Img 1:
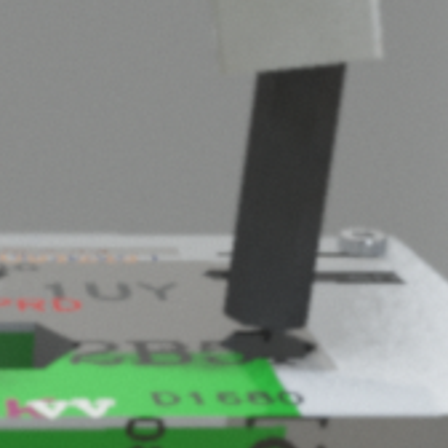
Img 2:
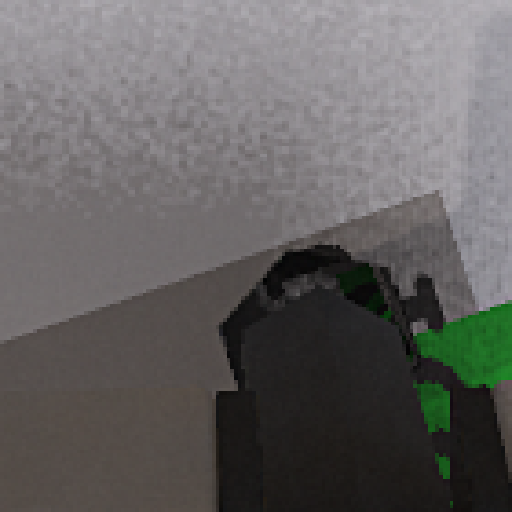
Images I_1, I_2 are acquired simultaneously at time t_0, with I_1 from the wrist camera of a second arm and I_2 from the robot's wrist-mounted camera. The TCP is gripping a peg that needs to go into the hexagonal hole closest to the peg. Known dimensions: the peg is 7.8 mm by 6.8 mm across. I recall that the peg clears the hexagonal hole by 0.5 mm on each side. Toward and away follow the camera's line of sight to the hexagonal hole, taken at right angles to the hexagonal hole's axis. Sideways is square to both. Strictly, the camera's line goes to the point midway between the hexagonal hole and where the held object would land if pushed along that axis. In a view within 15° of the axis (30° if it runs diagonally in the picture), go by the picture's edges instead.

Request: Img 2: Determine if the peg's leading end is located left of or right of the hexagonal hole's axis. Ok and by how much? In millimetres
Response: 0.4 mm left
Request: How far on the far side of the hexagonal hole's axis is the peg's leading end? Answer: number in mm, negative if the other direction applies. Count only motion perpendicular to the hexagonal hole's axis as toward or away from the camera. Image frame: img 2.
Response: 0.3
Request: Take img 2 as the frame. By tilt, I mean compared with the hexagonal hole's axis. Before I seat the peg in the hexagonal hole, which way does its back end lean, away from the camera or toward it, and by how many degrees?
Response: Toward the camera, by 6 degrees.
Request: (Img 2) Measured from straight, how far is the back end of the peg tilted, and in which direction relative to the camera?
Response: 6°, toward the camera
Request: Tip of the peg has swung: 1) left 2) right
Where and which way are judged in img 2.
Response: 2
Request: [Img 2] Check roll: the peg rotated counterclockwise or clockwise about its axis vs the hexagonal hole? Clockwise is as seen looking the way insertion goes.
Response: Clockwise
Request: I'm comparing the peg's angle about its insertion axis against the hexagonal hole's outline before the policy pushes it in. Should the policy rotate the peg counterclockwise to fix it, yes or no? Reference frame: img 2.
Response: Yes.
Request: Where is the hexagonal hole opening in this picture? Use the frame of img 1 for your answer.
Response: (267, 344)
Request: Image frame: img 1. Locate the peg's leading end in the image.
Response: (264, 322)
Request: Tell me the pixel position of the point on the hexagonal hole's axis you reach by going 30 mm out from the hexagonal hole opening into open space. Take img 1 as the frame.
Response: (289, 12)
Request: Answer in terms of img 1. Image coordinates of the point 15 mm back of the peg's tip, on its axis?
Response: (288, 159)
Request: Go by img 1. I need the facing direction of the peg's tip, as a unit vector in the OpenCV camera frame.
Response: [-0.13, 0.98, 0.15]
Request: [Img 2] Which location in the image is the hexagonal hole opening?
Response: (320, 345)
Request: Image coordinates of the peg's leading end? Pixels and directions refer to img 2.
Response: (321, 371)
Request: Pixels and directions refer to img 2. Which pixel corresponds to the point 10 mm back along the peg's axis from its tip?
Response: (334, 441)
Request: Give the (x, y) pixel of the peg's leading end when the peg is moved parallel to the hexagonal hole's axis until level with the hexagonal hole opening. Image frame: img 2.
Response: (315, 356)
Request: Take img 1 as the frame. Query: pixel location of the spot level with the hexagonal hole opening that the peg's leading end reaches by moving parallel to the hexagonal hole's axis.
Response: (263, 342)
